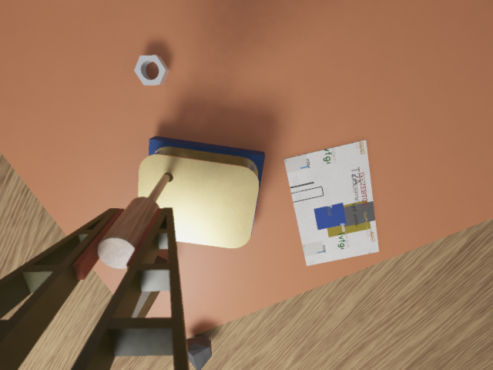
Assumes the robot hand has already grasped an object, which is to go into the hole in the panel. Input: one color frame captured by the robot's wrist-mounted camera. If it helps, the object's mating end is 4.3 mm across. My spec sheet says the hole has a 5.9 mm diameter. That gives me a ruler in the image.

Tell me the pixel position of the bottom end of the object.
(165, 177)

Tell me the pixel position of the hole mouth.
(168, 177)

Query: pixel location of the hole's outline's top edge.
(167, 172)

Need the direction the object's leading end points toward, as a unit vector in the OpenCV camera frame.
[-0.01, -0.39, 0.92]

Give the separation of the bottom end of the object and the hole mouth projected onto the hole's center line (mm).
3

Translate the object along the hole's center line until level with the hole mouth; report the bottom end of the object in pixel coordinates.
(167, 176)

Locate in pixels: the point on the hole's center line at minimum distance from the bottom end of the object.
(166, 178)

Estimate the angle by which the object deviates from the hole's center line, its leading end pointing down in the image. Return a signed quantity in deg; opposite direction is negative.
-5

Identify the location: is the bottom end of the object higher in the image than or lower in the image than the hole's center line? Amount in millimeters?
0 mm

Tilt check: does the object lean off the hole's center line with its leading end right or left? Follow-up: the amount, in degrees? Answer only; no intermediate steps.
1° left

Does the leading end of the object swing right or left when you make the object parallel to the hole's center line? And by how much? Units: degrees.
1° right
